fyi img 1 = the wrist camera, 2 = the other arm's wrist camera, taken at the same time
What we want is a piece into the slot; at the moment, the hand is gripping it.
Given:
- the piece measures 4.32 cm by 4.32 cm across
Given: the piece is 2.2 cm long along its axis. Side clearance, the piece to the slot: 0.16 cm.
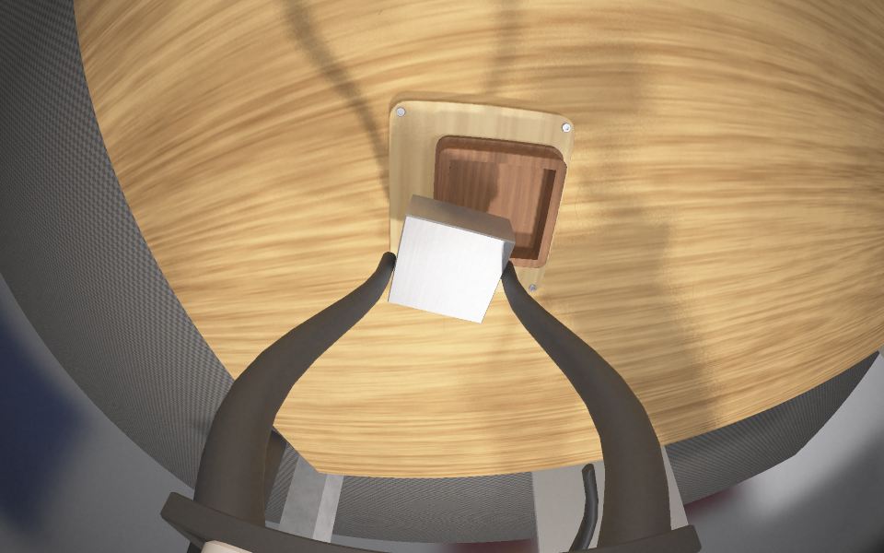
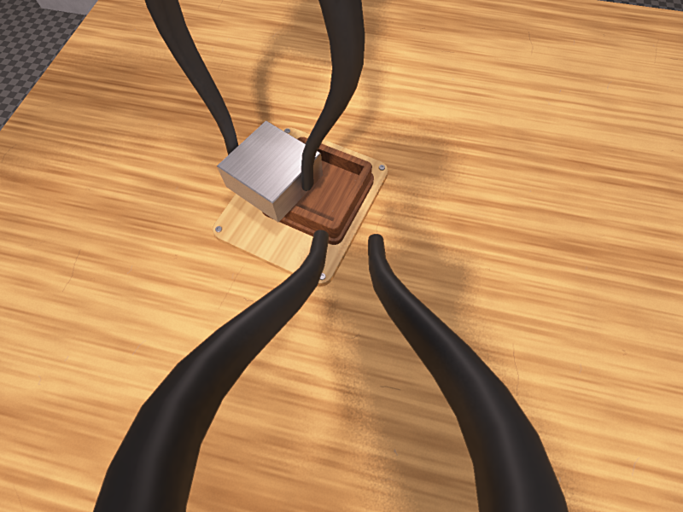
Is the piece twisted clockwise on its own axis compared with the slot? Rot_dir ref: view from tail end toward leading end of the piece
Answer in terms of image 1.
yes

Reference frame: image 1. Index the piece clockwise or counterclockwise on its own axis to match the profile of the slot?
counterclockwise

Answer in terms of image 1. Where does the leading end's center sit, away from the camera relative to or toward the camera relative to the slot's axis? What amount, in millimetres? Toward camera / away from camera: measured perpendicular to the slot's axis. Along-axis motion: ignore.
away, 12.8 mm

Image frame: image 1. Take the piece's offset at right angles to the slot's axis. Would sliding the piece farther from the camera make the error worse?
Yes

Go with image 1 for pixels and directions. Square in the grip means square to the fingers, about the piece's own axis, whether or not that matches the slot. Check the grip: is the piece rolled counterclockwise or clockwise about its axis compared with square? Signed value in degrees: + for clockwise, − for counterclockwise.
11

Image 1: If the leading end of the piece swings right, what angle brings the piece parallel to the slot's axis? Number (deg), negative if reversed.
-1

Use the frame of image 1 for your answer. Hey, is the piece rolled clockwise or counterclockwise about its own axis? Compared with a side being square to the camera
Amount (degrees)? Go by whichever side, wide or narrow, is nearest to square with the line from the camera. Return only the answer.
clockwise, 11 degrees

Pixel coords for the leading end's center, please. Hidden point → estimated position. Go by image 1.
(449, 247)

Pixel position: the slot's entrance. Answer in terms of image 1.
(497, 212)

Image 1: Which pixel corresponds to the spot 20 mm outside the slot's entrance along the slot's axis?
(502, 233)

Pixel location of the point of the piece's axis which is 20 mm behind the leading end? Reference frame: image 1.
(447, 271)

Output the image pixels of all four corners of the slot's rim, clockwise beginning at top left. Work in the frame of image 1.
(450, 159), (556, 170), (537, 260), (443, 252)

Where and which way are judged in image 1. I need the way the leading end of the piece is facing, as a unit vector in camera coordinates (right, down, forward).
[0.06, -0.56, 0.82]

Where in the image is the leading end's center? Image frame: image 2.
(275, 181)

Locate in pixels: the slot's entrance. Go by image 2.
(316, 179)

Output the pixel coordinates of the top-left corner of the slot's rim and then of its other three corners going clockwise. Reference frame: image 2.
(302, 142), (364, 166), (332, 221), (268, 193)

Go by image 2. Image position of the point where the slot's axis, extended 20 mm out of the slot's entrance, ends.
(314, 160)

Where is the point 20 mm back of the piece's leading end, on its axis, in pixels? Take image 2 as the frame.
(269, 161)

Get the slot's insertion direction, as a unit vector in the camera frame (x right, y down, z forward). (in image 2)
[0.01, 0.42, 0.91]

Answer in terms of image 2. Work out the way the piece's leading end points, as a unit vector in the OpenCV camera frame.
[0.01, 0.43, 0.90]

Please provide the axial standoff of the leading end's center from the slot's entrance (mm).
6.3 mm

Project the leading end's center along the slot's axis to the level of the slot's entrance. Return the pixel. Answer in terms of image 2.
(276, 187)

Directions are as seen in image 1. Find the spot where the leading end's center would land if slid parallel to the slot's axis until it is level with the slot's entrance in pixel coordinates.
(449, 241)
